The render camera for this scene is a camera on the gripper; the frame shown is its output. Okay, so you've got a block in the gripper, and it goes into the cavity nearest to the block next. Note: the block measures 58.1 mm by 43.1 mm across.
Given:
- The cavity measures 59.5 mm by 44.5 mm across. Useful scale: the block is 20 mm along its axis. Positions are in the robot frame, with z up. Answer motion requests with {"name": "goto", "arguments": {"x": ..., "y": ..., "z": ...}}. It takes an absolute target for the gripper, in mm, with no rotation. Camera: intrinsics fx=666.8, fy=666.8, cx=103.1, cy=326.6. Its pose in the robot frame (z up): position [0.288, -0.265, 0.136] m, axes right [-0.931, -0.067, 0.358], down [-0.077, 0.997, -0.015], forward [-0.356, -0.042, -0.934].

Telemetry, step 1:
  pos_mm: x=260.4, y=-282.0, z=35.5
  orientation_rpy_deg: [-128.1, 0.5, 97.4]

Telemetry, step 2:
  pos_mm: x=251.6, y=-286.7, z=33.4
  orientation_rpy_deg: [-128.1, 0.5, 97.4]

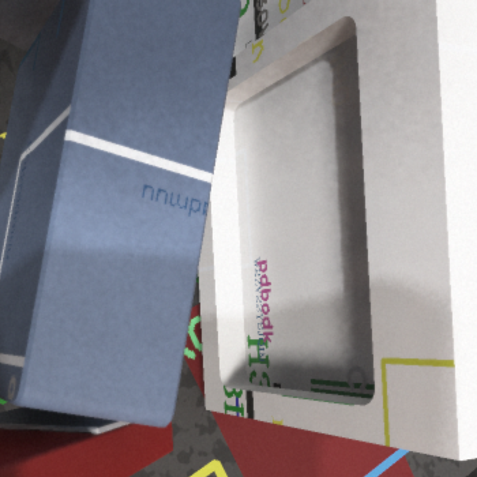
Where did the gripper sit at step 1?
x=260.4, y=-282.0, z=35.5
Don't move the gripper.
{"name": "goto", "arguments": {"x": 251.6, "y": -286.7, "z": 33.4}}
